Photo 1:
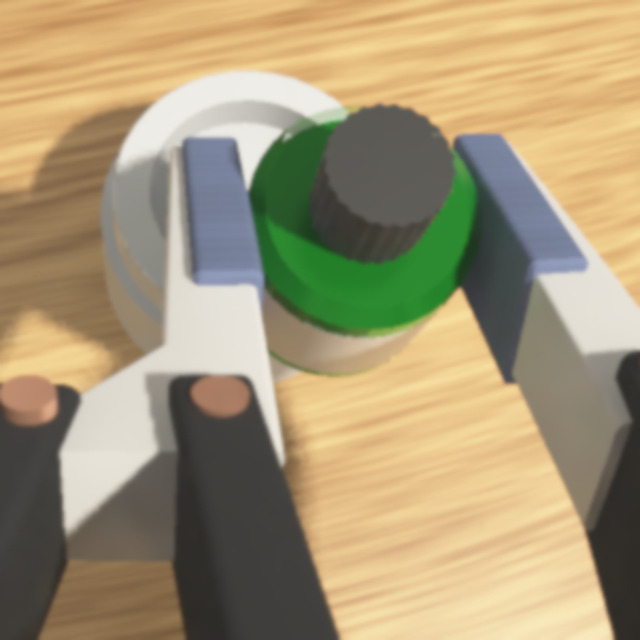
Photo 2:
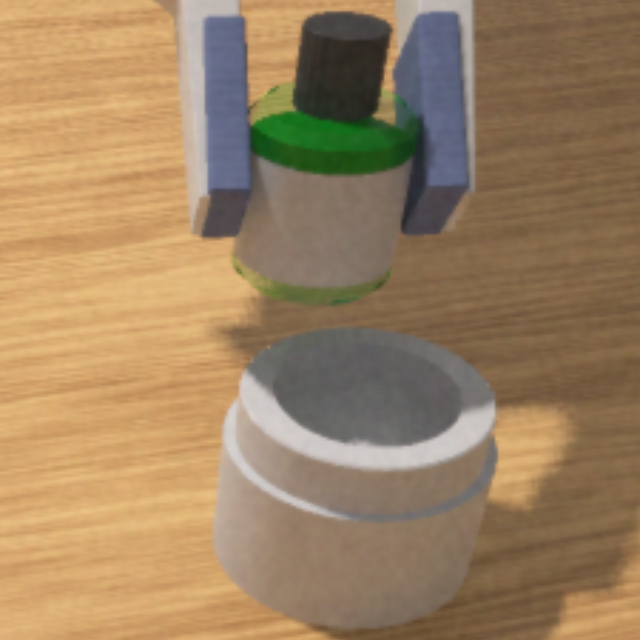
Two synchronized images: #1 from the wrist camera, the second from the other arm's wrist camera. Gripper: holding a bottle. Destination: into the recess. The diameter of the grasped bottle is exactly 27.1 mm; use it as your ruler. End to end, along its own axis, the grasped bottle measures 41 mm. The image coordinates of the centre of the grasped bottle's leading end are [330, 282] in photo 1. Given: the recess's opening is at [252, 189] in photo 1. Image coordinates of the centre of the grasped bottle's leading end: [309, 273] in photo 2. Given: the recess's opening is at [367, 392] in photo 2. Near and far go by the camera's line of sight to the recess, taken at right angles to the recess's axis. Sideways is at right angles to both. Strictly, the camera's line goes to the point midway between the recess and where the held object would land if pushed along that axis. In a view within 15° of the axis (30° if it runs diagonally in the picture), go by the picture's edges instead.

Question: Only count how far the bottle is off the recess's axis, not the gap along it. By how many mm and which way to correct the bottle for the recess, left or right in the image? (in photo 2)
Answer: 13 mm right

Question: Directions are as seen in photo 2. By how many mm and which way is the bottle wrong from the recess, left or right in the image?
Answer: 13 mm left

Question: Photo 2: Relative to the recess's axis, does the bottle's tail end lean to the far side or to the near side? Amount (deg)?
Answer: Far side, 2°

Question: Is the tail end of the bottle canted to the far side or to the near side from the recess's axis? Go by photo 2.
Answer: Far side
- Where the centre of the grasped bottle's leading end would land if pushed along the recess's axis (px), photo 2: [300, 333]
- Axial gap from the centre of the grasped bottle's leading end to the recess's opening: 12 mm

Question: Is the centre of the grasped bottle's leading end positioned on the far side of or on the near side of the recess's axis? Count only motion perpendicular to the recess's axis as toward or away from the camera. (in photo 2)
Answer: Far side
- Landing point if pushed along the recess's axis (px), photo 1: [316, 308]
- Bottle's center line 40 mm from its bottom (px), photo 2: [346, 29]
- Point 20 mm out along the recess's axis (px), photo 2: [387, 284]
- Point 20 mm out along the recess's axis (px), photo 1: [267, 129]

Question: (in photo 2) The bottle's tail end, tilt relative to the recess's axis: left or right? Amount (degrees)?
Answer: 0°
